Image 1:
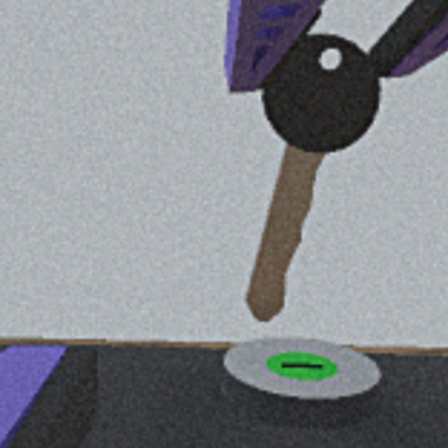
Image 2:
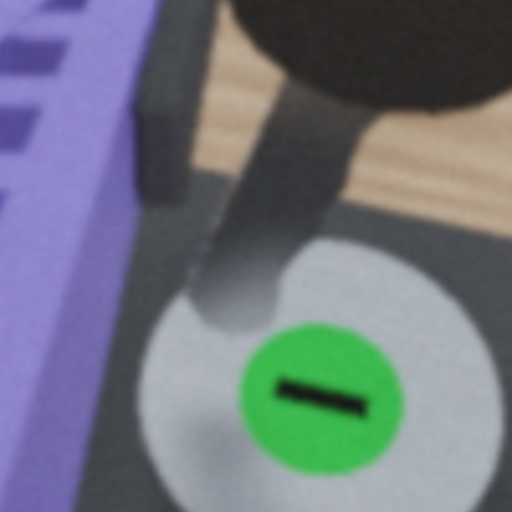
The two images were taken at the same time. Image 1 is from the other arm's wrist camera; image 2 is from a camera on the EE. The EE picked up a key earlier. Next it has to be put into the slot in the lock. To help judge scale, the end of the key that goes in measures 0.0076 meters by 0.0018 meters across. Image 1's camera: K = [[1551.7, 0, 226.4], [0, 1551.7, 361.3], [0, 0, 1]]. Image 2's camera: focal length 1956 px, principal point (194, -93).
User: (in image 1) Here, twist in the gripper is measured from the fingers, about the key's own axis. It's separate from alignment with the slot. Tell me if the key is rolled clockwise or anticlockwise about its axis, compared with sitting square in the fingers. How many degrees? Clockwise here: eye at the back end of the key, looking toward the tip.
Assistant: 12 deg clockwise
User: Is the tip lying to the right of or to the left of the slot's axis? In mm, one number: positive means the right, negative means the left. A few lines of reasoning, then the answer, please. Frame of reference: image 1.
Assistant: Tip at (260, 319), slot at (302, 366)
Gap along the axis ≈ 9.1 mm
Pushed straight in, it lands at (256, 365)
Its miss has a component of 45.5 px to the left
Scale that way ≈ 5.33 px/mm
Offset = 45.5 / 5.33 = 8.5 mm
Answer: -8.5
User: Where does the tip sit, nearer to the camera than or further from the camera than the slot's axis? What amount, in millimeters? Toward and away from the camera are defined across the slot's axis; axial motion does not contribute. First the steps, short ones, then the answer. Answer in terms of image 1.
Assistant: Image 1: tip at (260, 319), slot at (302, 366)
Image 2: tip at (223, 322), slot at (321, 398)
Let g be the gap along the axis, d the offset away from image 1's camera, and s the offset to the right in image 1
s ≈ -8.5 mm
In image 1 it looks 7.7 mm out along the axis: 0.93 g + 0.38 d + 0.01 s = 7.7
In image 2 it looks 3.9 mm out along the axis: 0.45 g + 0.88 d - 0.16 s = 3.9
Solving: g = 9.1 mm, d = -1.8 mm
Answer: 1.8 mm nearer
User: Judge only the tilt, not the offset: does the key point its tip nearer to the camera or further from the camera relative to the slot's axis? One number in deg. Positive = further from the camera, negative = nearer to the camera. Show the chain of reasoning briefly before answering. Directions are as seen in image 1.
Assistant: If it were straight, the key would be seen about 69° from end-on
It's seen about 75° from end-on
Its back end leans 75 - 69 = 6° further from the camera, so its tip points nearer to the camera
Answer: -6
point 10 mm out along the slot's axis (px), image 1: (307, 316)
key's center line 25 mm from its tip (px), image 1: (295, 190)
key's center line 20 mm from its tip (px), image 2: (291, 185)
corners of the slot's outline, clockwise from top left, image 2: (276, 375), (371, 397), (366, 421), (271, 398)
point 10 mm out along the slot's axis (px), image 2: (333, 340)
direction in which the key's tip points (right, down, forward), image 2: [-0.23, 0.64, 0.73]
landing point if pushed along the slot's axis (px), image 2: (217, 375)
